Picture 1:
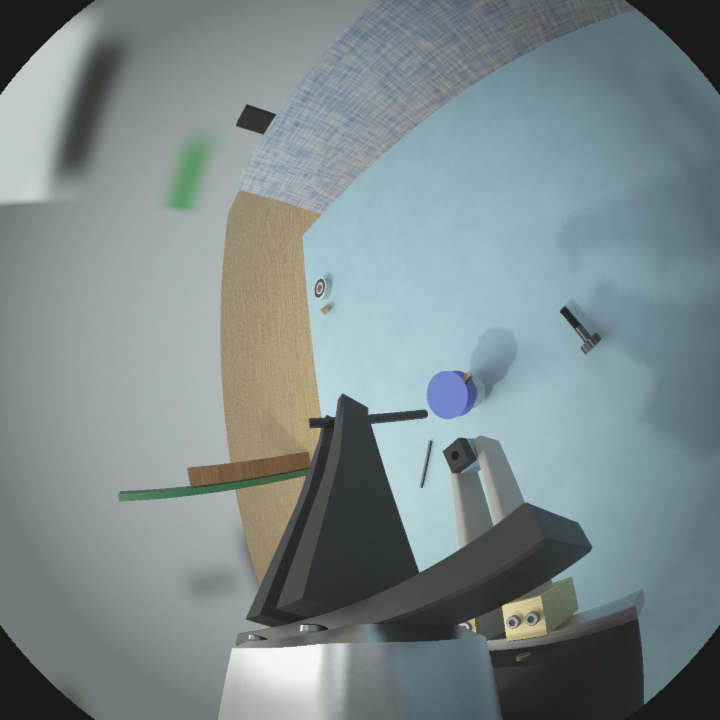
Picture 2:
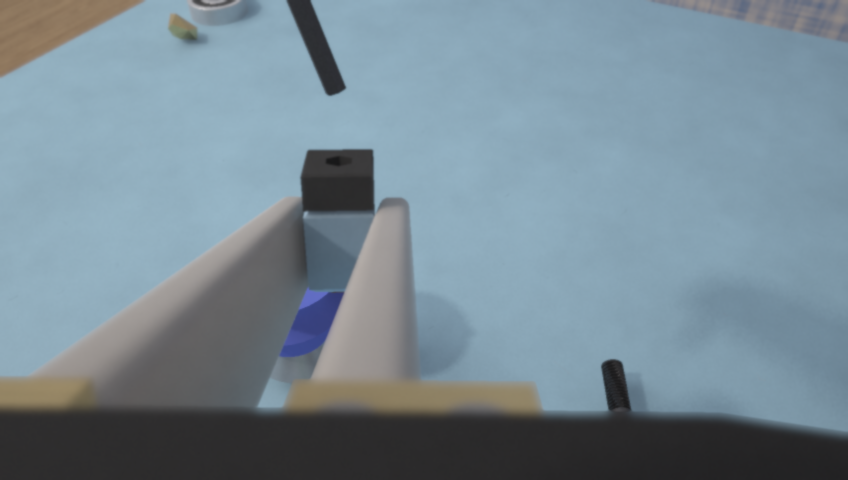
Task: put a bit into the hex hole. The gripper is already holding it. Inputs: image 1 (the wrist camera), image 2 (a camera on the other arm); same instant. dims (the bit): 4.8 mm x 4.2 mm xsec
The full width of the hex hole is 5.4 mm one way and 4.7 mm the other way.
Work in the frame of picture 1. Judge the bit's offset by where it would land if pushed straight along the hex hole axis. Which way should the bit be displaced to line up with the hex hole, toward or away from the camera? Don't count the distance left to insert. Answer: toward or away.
toward
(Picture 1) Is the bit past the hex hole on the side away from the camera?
Yes
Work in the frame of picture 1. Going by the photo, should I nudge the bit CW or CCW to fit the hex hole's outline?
Nudge it 18° CW.
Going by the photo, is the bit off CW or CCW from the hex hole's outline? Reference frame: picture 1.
It's off 18° CCW.
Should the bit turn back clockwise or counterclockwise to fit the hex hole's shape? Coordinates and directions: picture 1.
clockwise
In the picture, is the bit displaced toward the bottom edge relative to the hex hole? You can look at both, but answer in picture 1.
No
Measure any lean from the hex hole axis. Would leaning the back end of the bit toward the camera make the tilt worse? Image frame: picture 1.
No
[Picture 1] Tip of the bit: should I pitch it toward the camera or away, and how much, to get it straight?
Away, 15°
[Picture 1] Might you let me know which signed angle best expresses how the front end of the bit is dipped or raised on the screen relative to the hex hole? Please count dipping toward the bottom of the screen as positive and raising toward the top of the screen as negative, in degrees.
-13°
